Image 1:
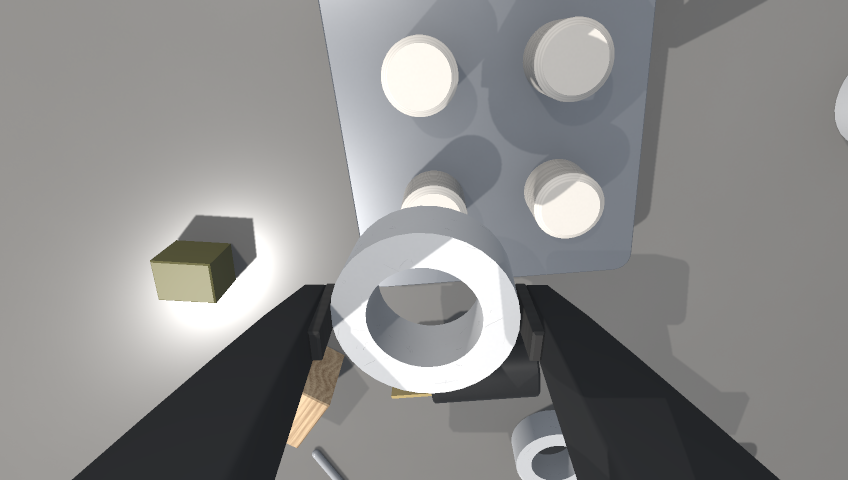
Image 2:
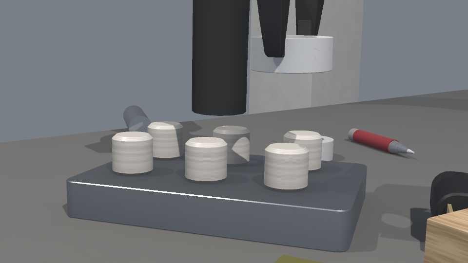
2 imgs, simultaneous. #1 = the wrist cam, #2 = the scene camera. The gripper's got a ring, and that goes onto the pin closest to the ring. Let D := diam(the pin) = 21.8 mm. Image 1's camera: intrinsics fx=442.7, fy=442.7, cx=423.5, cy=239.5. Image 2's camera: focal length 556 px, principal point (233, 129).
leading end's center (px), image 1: (428, 282)
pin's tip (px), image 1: (433, 220)
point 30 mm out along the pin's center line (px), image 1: (432, 264)
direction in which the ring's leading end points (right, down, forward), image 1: [0.08, -0.41, 0.91]
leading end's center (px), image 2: (290, 69)
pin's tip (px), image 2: (287, 146)
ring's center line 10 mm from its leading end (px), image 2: (291, 48)
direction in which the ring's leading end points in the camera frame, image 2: [0.00, 0.98, 0.21]
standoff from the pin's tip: 37.9 mm
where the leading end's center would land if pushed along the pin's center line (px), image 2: (288, 146)
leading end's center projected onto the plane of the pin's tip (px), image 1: (430, 222)
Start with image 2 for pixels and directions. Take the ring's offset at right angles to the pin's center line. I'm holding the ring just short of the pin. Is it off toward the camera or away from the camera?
It's off toward the camera.
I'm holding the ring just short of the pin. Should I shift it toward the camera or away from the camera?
I should shift it away from the camera.
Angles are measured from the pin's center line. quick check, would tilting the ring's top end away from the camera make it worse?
no
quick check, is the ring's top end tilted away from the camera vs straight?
no
